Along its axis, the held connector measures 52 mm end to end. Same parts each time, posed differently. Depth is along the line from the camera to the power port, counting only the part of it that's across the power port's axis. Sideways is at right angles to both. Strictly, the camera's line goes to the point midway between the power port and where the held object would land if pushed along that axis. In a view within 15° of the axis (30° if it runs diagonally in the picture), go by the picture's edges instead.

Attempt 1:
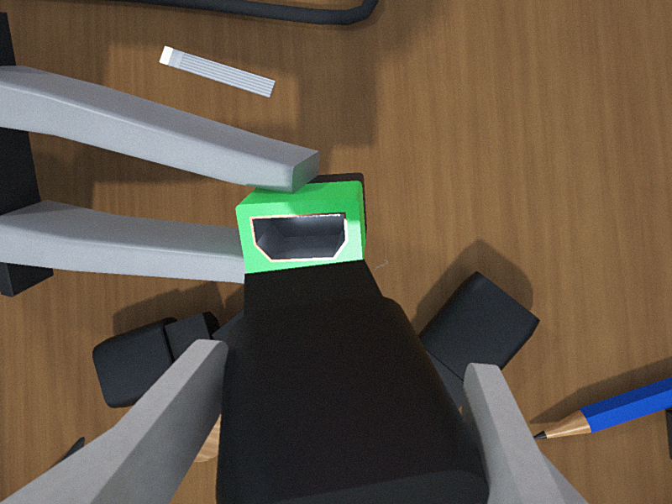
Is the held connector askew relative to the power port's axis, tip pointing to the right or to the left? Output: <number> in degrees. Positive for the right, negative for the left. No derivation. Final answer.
-15
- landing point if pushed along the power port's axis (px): (325, 240)
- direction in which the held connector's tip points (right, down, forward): [-0.17, -0.42, 0.89]
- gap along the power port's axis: 29 mm

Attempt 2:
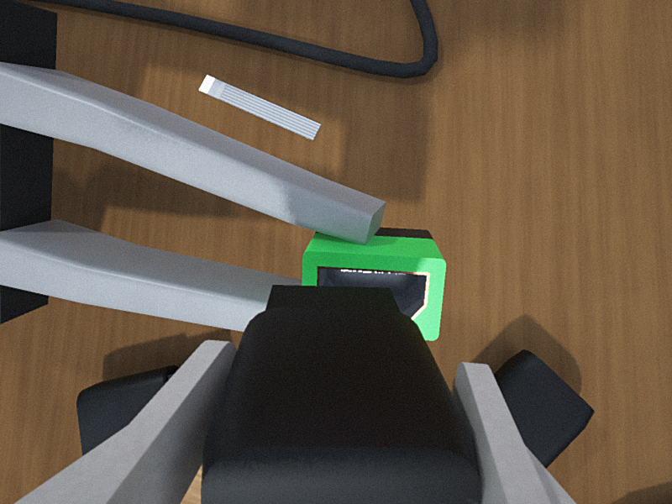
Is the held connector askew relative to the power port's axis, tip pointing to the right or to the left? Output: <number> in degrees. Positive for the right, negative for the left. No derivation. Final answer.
-6
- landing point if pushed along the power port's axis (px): (334, 294)
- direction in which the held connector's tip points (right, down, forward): [-0.03, -0.26, 0.96]
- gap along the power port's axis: 11 mm

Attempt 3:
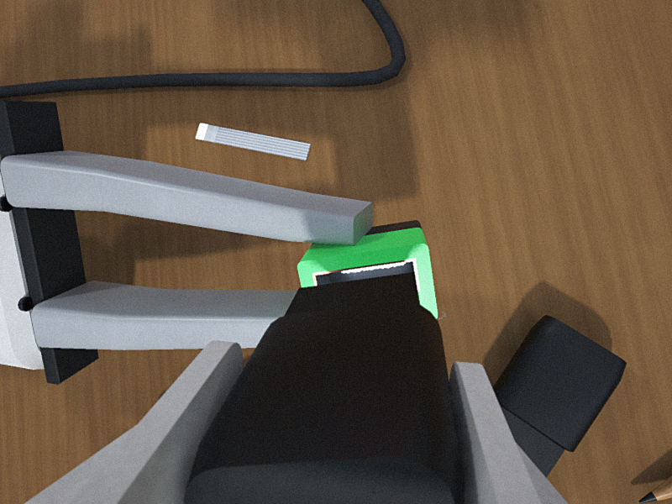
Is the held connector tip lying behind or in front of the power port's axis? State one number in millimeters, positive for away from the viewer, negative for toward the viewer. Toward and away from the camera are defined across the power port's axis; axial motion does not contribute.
-3
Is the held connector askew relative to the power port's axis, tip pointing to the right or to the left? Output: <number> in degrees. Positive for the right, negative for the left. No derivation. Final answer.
1
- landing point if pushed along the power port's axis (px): (365, 278)
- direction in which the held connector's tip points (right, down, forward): [0.14, -0.32, 0.94]
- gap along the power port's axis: 18 mm

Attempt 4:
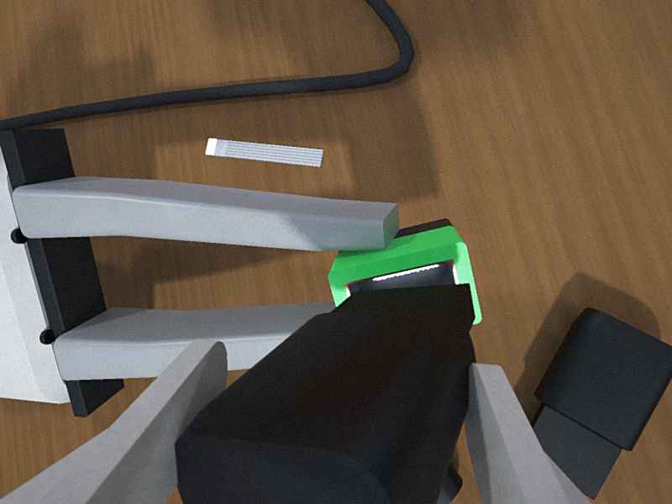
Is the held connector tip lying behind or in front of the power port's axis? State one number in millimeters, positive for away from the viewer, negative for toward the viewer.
-1
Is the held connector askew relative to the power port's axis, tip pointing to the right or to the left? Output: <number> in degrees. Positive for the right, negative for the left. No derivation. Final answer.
19
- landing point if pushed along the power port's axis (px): (411, 291)
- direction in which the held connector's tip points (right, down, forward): [0.43, -0.27, 0.86]
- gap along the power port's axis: 14 mm

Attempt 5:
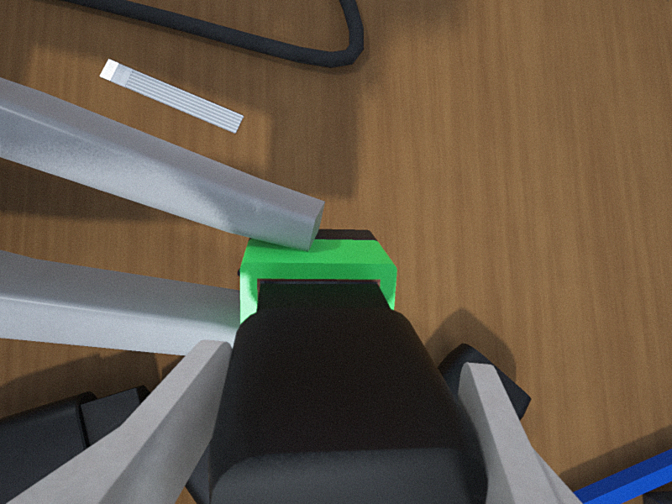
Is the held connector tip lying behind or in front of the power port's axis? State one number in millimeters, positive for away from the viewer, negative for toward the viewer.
0
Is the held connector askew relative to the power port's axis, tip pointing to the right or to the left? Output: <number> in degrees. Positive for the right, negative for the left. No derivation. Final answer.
0
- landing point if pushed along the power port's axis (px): (318, 308)
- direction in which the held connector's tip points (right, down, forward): [-0.10, -0.28, 0.95]
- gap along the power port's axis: 1 mm

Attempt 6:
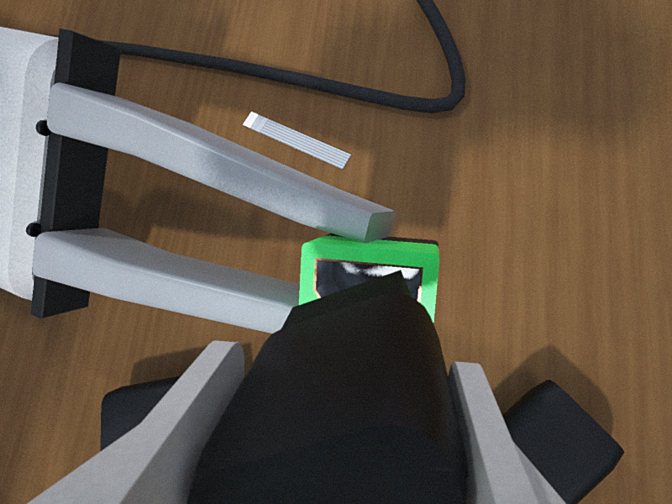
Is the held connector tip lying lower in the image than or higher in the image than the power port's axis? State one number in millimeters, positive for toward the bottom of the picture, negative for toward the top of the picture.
2
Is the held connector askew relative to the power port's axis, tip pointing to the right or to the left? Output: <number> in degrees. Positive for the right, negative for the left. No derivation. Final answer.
-6
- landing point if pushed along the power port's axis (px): (365, 299)
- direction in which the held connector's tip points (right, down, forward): [0.11, -0.26, 0.96]
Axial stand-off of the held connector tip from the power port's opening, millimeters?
Unclear from nearly end-on: probably 9 to 21 mm. A look from the side would help.

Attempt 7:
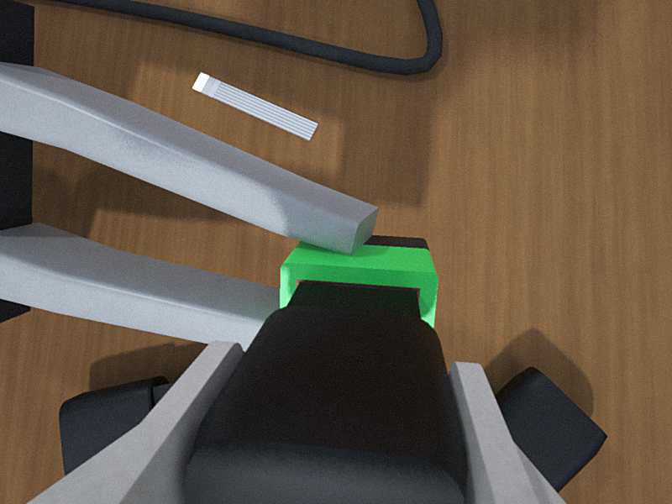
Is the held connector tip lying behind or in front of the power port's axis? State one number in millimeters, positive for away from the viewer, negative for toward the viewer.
0
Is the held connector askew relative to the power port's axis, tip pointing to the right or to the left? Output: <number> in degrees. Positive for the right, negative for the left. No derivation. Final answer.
0
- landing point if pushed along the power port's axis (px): (356, 313)
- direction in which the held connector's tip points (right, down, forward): [0.11, -0.26, 0.96]
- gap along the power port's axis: 0 mm

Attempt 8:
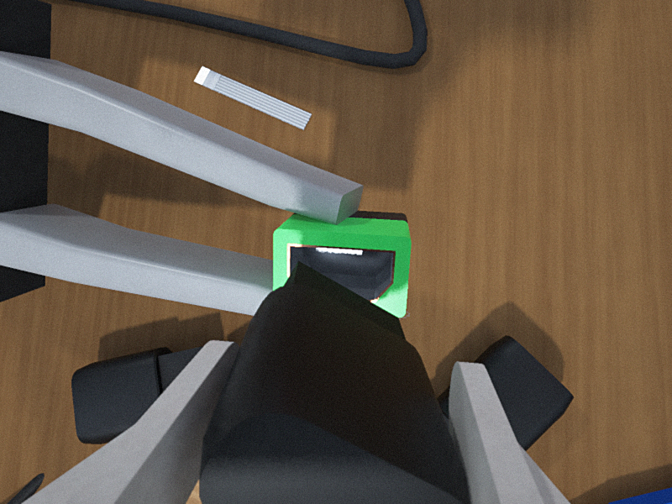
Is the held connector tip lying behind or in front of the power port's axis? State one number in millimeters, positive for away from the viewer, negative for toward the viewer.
3
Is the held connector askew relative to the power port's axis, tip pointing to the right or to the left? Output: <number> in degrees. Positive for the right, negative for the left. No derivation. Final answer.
-7
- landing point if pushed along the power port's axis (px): (341, 288)
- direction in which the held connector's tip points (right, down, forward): [-0.01, -0.27, 0.96]
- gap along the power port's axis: 15 mm
